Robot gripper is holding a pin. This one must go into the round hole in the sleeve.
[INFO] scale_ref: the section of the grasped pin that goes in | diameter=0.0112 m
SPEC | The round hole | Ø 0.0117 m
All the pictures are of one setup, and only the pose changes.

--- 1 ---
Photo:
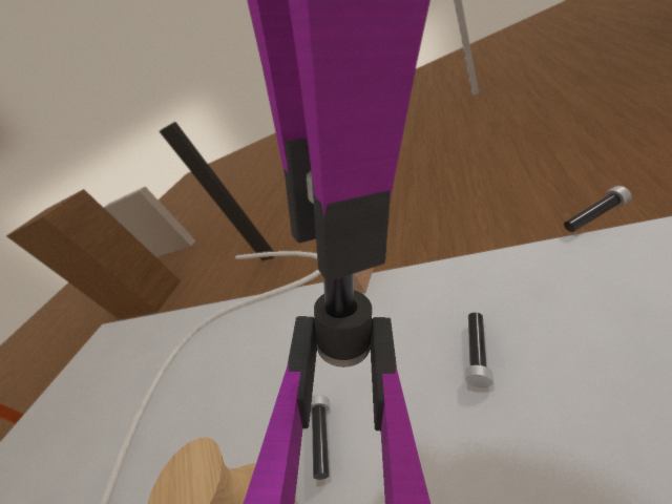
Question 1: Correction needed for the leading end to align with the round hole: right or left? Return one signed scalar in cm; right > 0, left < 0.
0.14
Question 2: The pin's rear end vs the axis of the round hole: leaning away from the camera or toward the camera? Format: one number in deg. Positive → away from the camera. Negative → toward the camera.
0.0
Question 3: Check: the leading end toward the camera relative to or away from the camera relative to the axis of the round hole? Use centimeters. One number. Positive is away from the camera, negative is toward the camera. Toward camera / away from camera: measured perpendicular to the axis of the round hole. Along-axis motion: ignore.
-0.09

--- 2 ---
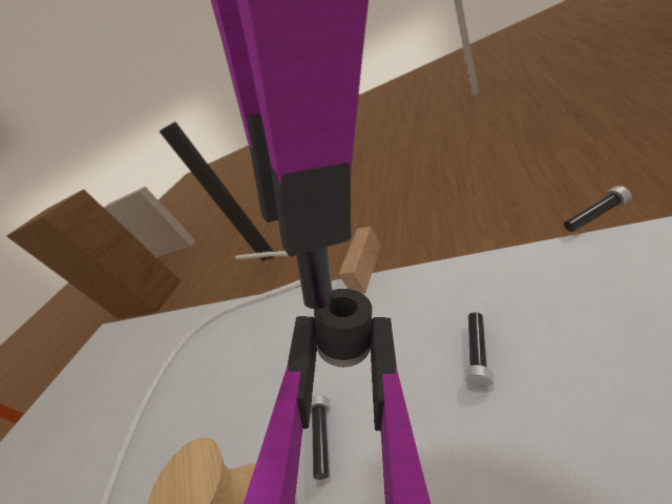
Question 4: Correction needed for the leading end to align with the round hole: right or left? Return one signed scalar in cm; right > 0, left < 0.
0.93
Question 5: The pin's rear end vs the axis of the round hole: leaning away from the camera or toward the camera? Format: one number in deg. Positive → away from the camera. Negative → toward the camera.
7.8
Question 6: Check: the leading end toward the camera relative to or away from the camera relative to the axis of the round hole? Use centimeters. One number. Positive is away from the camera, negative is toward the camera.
-0.38

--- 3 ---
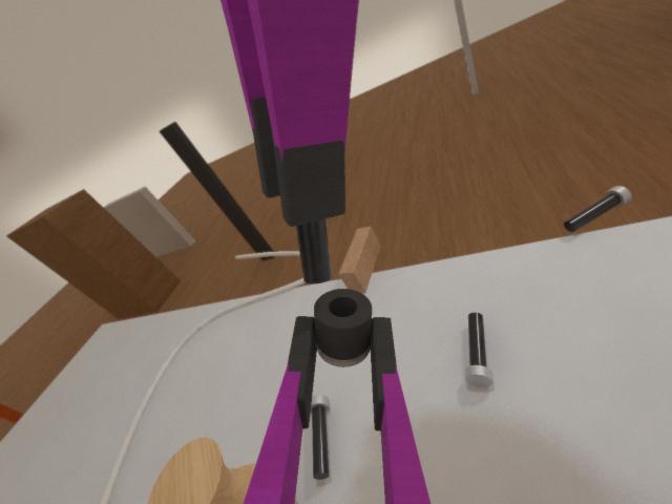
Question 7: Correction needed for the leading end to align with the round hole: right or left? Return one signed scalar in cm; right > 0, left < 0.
0.94
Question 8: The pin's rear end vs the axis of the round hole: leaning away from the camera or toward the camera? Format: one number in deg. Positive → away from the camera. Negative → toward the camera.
15.6
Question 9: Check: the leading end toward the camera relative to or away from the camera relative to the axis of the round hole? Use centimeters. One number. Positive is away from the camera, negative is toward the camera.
0.55

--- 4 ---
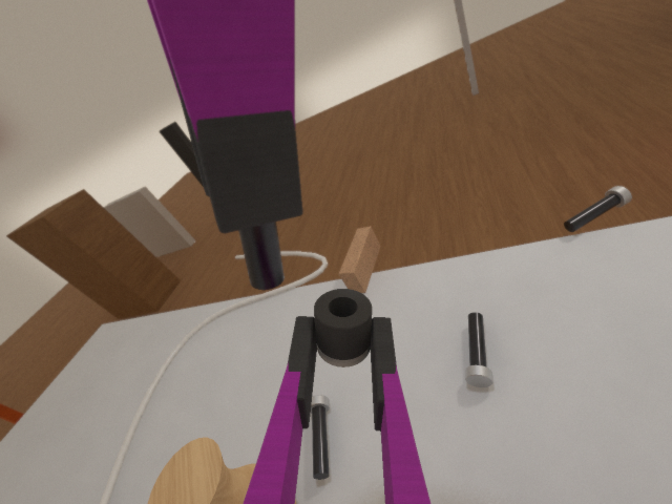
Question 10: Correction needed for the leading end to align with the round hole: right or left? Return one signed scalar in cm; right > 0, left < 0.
2.62
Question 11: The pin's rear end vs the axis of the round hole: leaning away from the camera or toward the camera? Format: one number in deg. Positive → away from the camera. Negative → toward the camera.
0.0
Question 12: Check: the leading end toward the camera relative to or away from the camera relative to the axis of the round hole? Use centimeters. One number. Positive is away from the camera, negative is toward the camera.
-0.68
